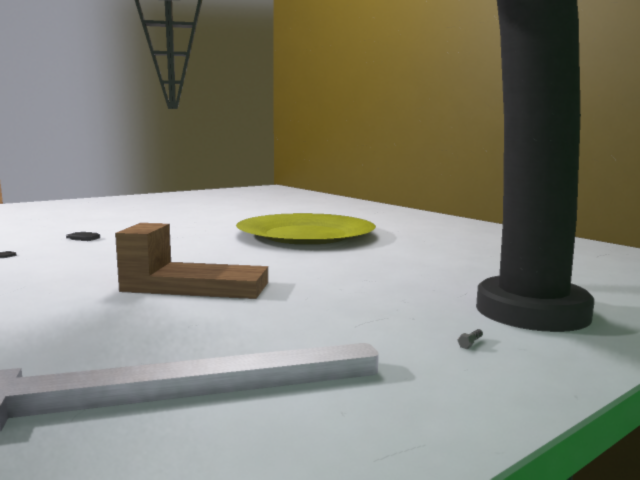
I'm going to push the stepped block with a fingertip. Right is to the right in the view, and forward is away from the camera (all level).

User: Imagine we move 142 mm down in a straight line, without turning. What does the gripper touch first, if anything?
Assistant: Nothing
